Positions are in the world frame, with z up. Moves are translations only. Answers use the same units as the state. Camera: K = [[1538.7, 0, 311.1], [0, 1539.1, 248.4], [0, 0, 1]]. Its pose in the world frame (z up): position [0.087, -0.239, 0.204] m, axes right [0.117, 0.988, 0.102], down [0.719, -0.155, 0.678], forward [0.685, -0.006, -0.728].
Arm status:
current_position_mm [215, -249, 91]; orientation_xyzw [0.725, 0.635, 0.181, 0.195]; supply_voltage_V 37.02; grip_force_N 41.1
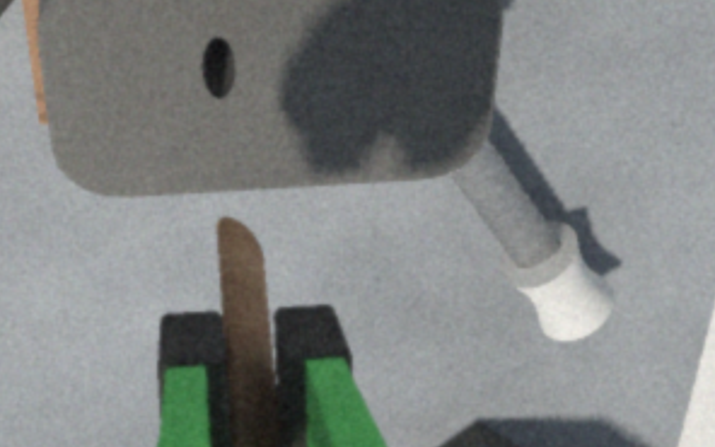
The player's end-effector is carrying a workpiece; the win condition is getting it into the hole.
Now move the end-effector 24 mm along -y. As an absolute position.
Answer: [215, -273, 91]

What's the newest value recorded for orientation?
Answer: [0.725, 0.635, 0.181, 0.195]

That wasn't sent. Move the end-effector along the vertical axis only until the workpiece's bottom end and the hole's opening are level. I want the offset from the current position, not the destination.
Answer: [0, 0, -23]
